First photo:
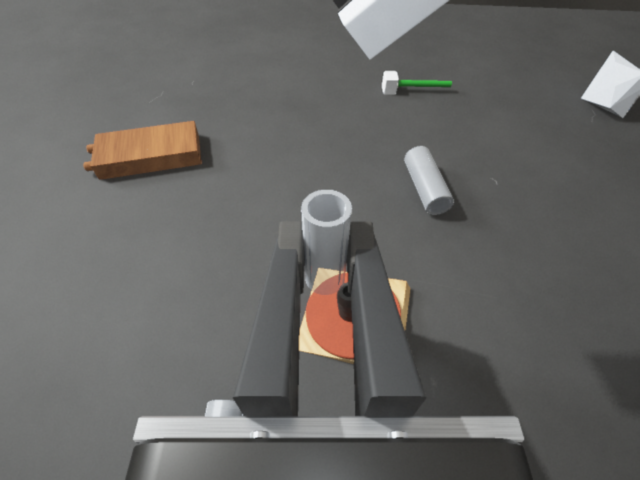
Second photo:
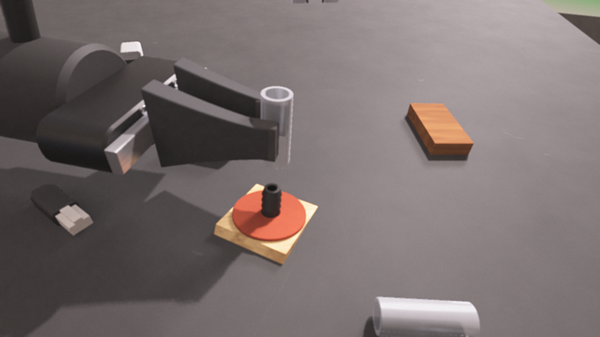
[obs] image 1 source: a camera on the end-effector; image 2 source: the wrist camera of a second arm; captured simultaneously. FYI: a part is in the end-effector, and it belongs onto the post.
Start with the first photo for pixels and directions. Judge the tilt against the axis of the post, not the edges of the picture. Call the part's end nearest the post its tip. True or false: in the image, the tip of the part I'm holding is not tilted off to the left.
False
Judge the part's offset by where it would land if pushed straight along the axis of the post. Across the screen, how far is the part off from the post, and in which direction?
9.7 mm to the left
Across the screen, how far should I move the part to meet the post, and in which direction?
9.7 mm to the right
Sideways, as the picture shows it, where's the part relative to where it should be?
Too far left
